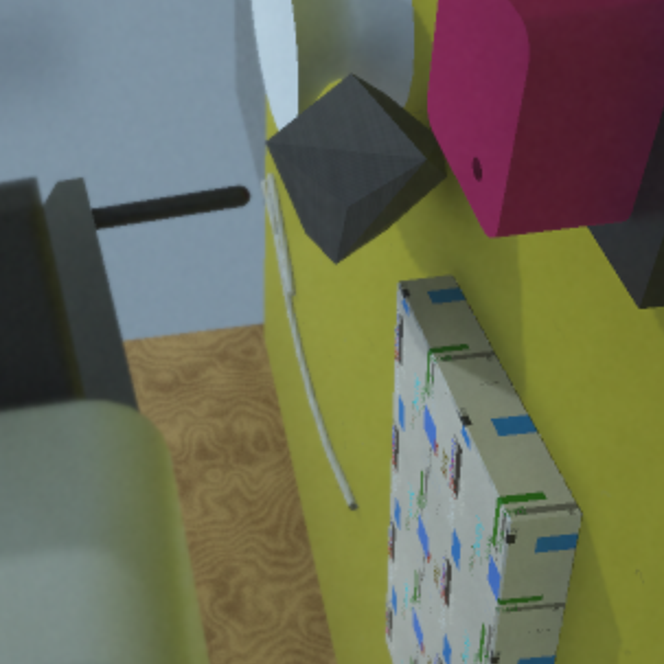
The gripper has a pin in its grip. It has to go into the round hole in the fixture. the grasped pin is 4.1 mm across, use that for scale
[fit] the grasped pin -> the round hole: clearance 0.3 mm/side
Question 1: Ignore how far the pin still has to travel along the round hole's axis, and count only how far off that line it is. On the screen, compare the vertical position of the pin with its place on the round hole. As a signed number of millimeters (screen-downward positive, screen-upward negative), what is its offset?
-0.8 mm
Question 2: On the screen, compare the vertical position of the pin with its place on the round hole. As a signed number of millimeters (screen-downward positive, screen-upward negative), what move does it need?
+0.8 mm
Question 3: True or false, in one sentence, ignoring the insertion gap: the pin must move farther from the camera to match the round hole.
True, it must move farther from the camera.
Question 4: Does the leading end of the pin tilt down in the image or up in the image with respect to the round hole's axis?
up
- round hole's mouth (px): [477, 169]
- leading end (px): [250, 194]
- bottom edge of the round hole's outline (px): [479, 181]
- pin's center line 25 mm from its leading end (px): [117, 215]
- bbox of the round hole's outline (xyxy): [472, 156, 482, 181]
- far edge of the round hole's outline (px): [472, 169]
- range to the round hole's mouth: 20.1 cm
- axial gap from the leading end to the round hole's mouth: 4.25 cm
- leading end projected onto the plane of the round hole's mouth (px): [481, 164]
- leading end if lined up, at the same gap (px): [249, 199]
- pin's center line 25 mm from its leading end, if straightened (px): [117, 211]
